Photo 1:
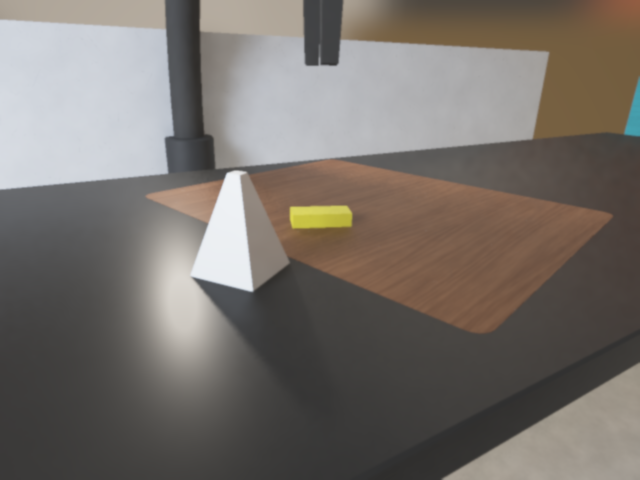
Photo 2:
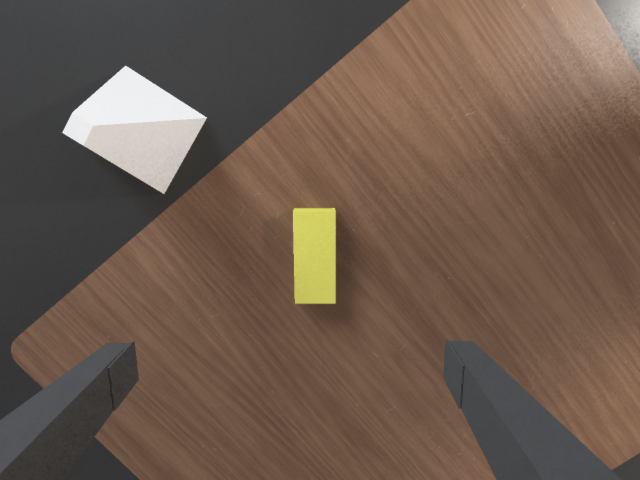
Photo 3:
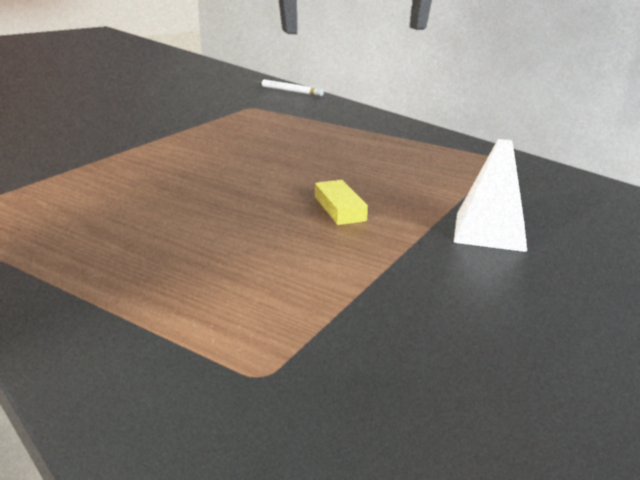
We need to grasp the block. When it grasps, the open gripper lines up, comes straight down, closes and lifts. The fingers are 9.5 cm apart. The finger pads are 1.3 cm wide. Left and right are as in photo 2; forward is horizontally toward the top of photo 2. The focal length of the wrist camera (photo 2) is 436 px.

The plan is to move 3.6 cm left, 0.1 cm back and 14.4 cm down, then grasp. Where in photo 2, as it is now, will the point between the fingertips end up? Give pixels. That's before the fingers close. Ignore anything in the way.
(249, 249)

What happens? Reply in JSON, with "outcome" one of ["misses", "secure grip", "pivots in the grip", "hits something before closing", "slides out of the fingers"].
{"outcome": "hits something before closing"}

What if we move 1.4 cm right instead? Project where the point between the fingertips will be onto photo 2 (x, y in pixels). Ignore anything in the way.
(336, 359)

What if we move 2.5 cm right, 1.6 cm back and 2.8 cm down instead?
(362, 360)
